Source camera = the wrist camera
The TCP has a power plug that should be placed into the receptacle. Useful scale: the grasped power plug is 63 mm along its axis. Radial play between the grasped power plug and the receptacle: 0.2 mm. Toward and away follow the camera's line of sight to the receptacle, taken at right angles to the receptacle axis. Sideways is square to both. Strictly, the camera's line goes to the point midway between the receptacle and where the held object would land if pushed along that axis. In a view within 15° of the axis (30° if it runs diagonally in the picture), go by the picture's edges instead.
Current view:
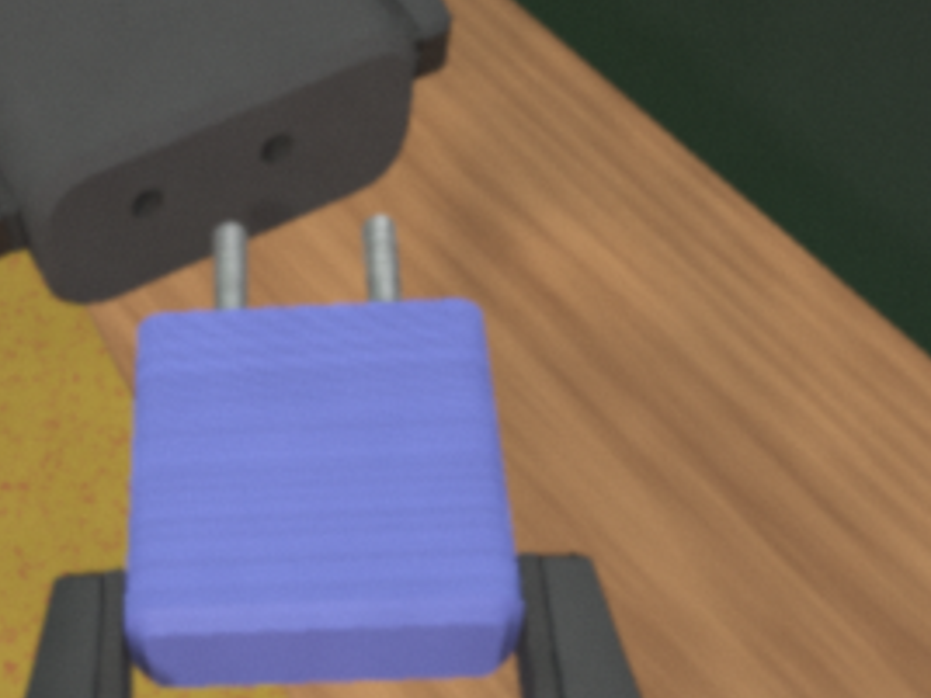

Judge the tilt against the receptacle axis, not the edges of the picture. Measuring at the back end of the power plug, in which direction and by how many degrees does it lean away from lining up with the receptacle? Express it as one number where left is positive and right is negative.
+21°

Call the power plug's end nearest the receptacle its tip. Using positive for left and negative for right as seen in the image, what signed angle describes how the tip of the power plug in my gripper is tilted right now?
-21°

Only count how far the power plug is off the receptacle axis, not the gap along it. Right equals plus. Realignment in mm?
-6.0 mm

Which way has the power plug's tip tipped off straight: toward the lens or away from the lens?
Away from the lens, by 18°.
